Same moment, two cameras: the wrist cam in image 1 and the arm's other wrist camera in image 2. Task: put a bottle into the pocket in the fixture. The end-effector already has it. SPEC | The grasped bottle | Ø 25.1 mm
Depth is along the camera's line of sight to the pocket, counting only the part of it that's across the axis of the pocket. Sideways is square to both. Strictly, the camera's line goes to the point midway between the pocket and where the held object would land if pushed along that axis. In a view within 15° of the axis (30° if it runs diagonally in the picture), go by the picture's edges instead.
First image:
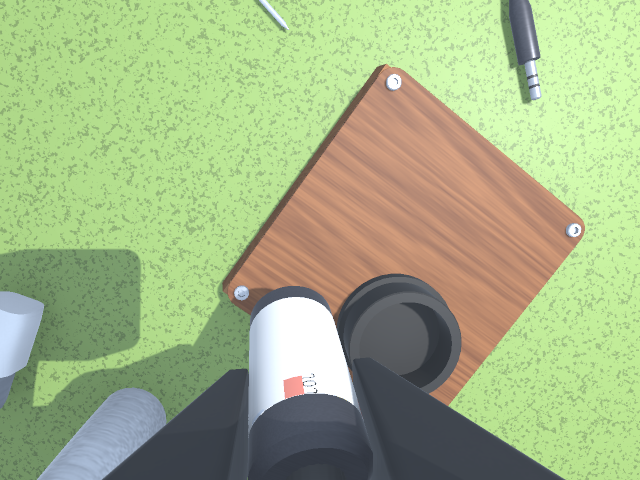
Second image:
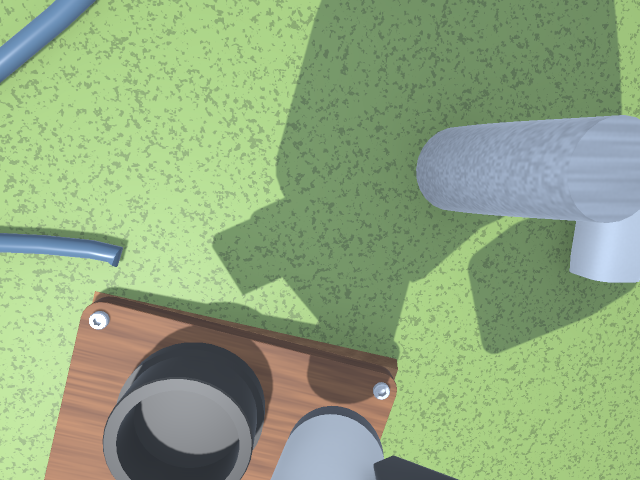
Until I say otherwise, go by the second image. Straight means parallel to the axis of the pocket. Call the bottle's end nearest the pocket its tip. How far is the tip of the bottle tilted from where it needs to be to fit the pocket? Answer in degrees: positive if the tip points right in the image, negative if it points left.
+11.5°

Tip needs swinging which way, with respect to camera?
Toward the camera.

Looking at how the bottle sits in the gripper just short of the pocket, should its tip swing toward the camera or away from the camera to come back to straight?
Its tip should swing 12.8° toward the camera.
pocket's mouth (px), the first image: (405, 347)
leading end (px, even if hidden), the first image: (290, 316)
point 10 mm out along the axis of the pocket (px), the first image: (415, 361)
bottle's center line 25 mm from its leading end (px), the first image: (298, 375)
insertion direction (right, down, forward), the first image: [-0.08, -0.15, 0.98]
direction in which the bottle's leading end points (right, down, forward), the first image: [-0.15, -0.43, 0.89]
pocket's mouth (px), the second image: (178, 446)
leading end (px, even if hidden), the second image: (334, 452)
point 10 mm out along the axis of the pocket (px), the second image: (165, 475)
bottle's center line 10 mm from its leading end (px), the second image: (332, 473)
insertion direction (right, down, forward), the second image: [-0.07, -0.16, 0.98]
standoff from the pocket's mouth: 0.49 cm
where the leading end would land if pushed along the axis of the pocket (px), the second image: (332, 440)
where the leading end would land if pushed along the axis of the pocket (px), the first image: (290, 311)
